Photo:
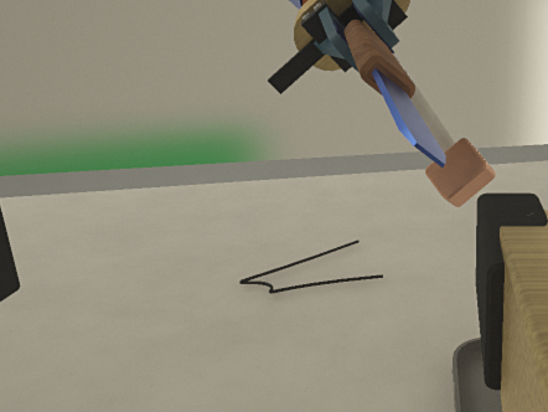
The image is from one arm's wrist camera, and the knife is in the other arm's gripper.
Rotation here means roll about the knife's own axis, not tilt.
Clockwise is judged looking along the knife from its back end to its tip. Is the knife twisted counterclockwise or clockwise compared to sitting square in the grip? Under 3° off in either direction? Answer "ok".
clockwise

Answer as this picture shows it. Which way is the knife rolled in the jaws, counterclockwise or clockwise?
counterclockwise

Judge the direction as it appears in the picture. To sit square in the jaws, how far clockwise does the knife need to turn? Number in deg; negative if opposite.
+9.2

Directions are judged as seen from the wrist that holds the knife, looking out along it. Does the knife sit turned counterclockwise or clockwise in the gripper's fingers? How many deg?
9.2° clockwise
